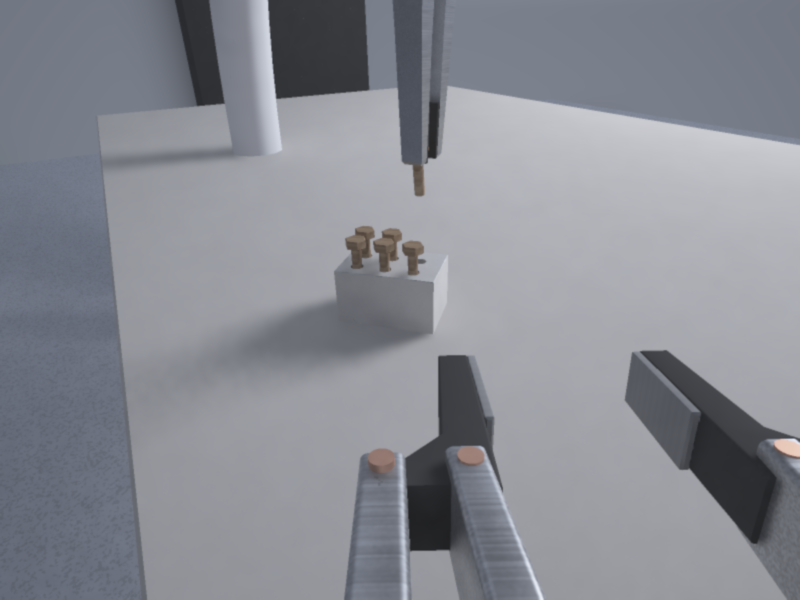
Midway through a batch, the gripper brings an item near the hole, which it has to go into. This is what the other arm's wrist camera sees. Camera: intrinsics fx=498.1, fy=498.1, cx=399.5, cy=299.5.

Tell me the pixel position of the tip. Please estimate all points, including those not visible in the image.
(419, 194)
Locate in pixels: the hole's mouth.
(419, 261)
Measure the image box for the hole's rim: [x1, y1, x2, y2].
[413, 258, 426, 264]
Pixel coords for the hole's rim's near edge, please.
(419, 264)
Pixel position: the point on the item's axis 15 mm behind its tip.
(418, 168)
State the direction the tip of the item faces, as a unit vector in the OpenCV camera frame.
[0.09, 0.83, 0.55]
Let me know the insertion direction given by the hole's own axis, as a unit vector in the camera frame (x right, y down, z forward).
[0.02, 0.87, 0.49]
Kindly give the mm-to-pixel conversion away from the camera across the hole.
0.7
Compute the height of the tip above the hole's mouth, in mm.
40 mm
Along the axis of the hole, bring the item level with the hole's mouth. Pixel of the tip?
(420, 261)
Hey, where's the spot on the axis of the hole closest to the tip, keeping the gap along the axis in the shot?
(419, 194)
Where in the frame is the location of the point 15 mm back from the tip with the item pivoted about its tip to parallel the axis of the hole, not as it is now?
(419, 167)
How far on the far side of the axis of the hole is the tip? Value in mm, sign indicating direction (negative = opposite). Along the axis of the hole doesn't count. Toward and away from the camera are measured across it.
0
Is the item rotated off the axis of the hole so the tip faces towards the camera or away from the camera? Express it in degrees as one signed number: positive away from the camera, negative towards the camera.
+4
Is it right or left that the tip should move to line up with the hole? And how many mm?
0 mm
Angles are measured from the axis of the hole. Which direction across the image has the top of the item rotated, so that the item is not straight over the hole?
Left
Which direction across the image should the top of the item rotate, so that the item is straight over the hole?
Right
